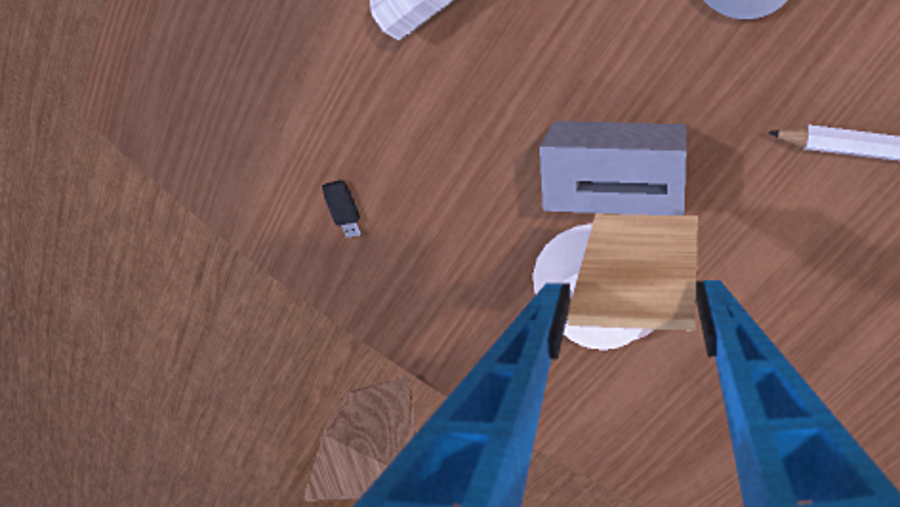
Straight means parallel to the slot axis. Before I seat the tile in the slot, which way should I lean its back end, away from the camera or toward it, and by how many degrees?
Toward the camera, by 3.5 degrees.
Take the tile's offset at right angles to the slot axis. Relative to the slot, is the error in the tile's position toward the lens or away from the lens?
Toward the lens
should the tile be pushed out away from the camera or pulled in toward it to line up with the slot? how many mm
pushed out away from the camera, 4 mm
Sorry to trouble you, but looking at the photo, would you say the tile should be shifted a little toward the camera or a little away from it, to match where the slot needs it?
away
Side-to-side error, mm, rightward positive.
10 mm
